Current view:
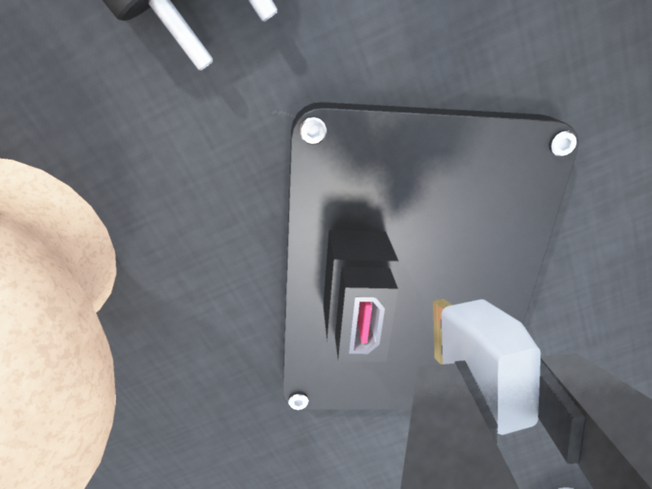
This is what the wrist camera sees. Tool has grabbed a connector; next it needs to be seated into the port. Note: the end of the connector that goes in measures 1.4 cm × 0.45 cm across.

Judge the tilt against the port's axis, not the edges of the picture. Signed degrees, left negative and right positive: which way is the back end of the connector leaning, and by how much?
+14°

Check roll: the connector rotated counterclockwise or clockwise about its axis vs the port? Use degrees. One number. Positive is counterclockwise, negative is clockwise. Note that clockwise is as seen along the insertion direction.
8

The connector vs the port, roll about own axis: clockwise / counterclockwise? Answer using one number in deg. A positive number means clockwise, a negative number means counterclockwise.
-8

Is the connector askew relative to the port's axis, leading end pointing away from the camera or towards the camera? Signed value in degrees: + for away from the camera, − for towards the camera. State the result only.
7

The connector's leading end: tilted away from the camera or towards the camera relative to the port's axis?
away

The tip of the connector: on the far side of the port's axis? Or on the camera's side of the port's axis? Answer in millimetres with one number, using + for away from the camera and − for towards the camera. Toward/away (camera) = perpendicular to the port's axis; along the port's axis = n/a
-1

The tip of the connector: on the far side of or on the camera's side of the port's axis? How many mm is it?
1 mm to the camera's side

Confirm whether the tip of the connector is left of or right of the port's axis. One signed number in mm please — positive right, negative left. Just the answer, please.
16
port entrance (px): (367, 326)
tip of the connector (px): (442, 327)
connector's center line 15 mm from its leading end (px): (480, 359)
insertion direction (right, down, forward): [-0.07, -0.45, 0.89]
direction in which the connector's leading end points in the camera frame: [-0.25, -0.25, 0.94]

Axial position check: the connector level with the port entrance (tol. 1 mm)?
no
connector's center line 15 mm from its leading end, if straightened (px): (464, 374)
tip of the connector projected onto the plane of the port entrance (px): (430, 303)
